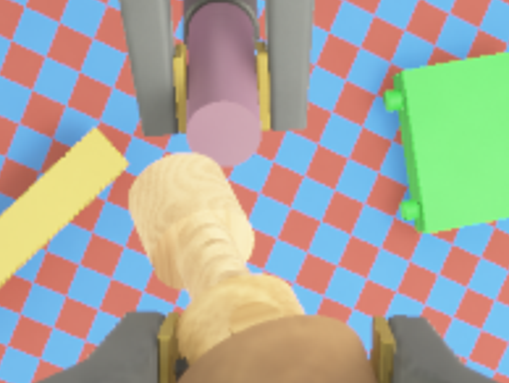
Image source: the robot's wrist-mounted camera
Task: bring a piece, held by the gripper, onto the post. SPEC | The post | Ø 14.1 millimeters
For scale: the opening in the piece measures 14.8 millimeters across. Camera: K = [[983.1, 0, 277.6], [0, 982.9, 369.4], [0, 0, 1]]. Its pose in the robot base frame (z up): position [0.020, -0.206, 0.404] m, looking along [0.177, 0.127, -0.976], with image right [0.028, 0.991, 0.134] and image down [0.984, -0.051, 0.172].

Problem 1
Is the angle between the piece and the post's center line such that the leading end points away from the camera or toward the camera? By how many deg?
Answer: 5 degrees toward
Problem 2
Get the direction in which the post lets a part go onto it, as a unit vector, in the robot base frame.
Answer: [-0.57, 0.07, -0.82]
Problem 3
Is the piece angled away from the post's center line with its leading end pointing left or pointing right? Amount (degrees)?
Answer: 18 degrees left
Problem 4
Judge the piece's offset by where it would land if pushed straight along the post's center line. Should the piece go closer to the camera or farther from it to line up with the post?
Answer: Closer
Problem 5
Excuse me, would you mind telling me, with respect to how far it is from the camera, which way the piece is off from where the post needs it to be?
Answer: Too far from the camera
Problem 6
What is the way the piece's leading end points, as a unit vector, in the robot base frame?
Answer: [-0.62, -0.24, -0.74]
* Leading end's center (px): [176, 193]
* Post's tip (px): [223, 135]
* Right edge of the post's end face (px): [261, 135]
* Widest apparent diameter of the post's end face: 75 px
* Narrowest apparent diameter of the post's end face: 65 px
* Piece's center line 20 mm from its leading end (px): [210, 265]
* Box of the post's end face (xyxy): [186, 101, 261, 166]
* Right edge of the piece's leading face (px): [224, 184]
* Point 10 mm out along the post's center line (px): [224, 165]
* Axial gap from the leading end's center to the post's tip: 9.5 mm
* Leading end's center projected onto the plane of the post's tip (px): [177, 164]
